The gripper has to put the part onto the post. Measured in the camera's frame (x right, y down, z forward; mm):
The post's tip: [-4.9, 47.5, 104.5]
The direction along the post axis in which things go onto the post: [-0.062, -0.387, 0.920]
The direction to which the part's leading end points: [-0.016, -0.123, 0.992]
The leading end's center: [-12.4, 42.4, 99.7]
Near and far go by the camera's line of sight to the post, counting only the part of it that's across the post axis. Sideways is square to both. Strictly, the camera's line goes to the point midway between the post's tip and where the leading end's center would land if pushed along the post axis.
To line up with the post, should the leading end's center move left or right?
right

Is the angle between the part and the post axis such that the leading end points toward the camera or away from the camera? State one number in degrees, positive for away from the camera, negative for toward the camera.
16

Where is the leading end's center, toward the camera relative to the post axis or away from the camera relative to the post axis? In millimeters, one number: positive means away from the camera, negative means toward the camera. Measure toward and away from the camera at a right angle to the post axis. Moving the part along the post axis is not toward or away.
-6.1

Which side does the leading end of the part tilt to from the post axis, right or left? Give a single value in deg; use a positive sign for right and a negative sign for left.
3
